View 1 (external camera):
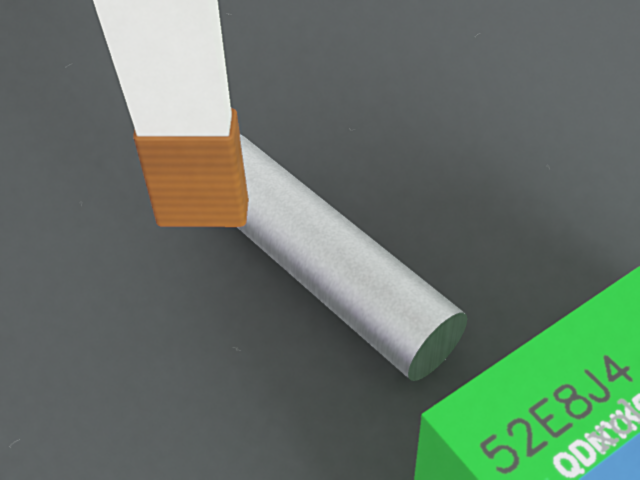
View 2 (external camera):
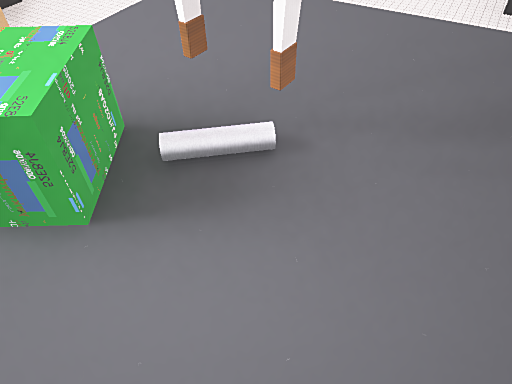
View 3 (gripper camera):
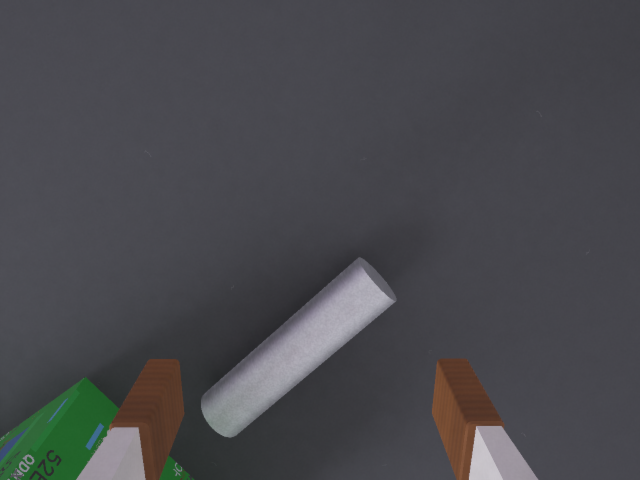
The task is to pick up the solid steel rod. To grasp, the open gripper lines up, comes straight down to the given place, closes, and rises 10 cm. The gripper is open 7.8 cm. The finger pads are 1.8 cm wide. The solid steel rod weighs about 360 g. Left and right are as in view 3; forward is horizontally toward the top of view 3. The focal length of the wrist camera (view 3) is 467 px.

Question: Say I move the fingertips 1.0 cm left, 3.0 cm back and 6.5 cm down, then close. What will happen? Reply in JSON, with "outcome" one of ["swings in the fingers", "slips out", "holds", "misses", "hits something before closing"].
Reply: {"outcome": "holds"}

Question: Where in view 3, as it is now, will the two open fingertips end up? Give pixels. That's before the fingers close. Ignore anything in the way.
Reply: (202, 356) and (371, 356)

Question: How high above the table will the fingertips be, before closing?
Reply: 0.9 cm
